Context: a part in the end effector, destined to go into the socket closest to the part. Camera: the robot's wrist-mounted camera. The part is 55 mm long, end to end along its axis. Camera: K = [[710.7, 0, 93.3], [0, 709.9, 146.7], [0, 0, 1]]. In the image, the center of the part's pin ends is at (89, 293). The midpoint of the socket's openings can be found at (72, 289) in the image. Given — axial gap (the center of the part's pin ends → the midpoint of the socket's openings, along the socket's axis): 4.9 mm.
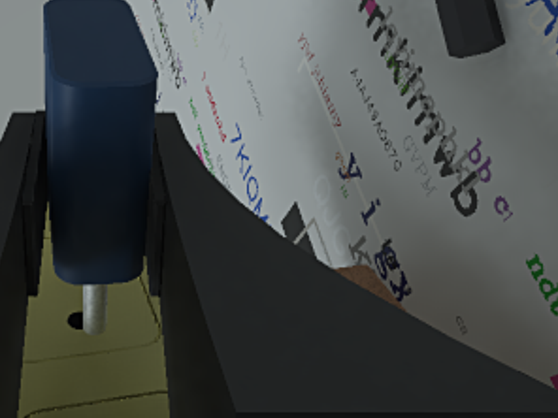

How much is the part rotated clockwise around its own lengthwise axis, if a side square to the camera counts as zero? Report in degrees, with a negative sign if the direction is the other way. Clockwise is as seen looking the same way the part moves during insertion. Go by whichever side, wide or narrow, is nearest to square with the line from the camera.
-6.5

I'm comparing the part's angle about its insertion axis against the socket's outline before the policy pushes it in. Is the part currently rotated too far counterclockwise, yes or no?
No.

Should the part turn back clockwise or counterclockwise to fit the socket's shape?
counterclockwise

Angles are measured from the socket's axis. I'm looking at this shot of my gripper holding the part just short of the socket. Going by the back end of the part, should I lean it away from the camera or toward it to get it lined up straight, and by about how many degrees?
Away from the camera, 2.0°

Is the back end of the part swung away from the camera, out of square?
No

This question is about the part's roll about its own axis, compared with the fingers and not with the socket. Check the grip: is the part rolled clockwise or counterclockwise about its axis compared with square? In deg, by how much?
counterclockwise, 5.9°

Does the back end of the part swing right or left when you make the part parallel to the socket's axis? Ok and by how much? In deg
left, 0.8°

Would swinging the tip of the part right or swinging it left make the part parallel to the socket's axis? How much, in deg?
right, 0.8°

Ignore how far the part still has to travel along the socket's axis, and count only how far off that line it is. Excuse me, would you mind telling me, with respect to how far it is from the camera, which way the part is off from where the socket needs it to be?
Too near the camera

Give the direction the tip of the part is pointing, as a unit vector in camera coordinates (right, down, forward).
[-0.02, 0.85, 0.52]

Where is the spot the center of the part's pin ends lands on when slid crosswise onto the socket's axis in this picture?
(71, 270)

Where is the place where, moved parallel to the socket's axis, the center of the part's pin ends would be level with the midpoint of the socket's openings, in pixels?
(89, 311)
